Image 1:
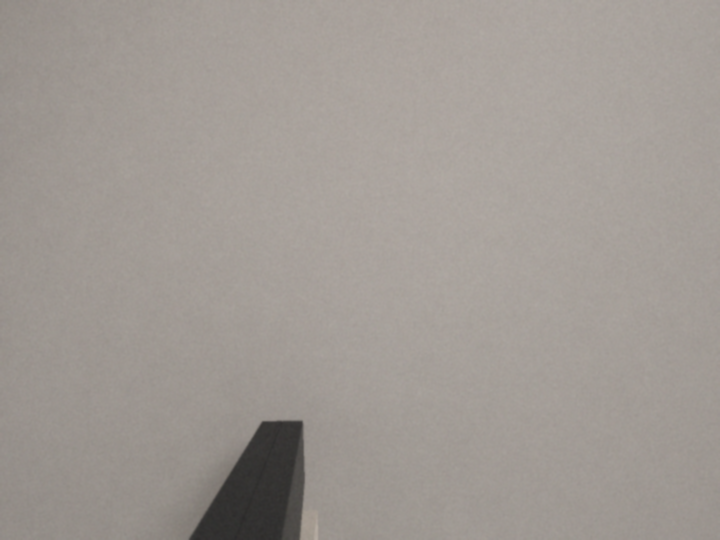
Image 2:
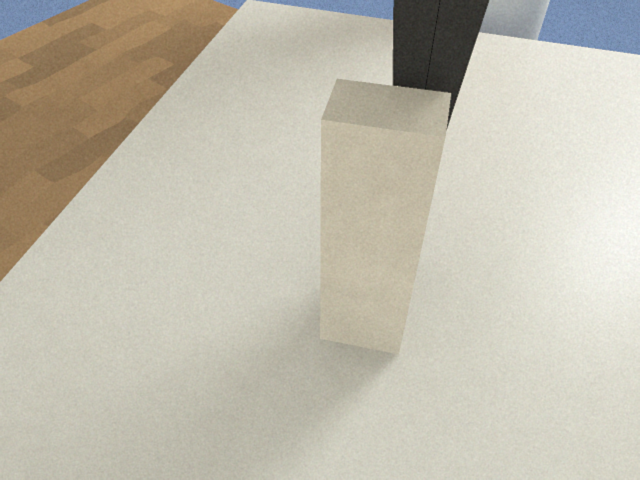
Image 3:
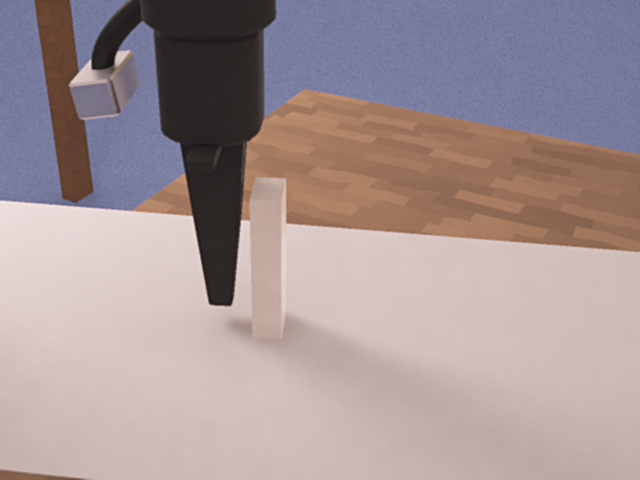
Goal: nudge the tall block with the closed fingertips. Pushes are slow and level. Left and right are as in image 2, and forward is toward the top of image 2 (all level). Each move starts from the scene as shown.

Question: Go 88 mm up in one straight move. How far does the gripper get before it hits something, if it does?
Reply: All the way

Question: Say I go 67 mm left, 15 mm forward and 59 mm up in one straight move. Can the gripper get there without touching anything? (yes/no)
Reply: yes
